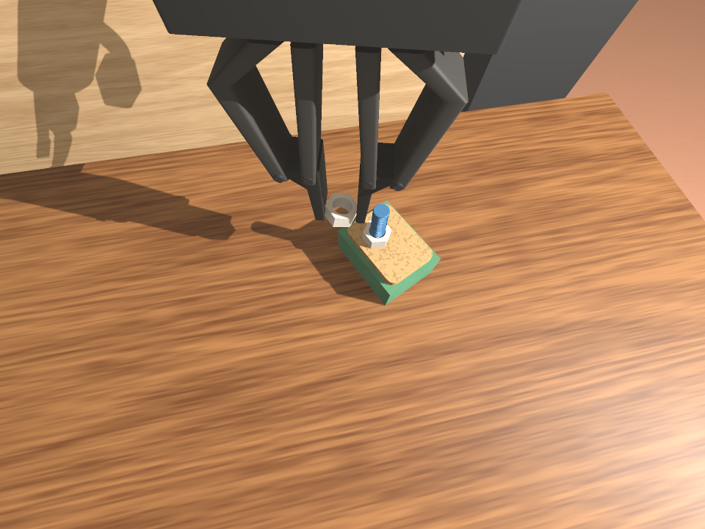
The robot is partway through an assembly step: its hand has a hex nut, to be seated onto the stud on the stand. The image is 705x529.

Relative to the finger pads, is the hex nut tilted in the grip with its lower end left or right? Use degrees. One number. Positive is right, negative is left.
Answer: -9
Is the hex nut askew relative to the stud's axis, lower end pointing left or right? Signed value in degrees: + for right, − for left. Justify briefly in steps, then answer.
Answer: Lower end at (340, 214)
10 mm back along its center line: (342, 205)
If it were straight, that would be at (339, 206)
The difference has a component of 2.4 px right
At about 1.56 px/mm, that's 2.4 / 1.56 = 1.5 mm
Its top leans asin(1.5 / 10) = 9° that way, so its lower end points left
=> -9
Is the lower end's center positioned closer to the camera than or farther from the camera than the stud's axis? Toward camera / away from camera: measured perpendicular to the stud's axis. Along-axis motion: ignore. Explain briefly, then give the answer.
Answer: Lower end at (340, 214), stud at (381, 210)
Gap along the axis ≈ 1.9 mm
Pushed straight on, it lands at (340, 216)
Its miss has a component of 9.7 px closer to the camera
Scale that way ≈ 1.25 px/mm
Offset = 9.7 / 1.25 = 7.8 mm
=> Closer
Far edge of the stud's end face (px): (382, 203)
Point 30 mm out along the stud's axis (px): (387, 181)
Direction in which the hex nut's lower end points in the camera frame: [-0.17, 0.41, 0.89]
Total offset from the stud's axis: 28.7 mm
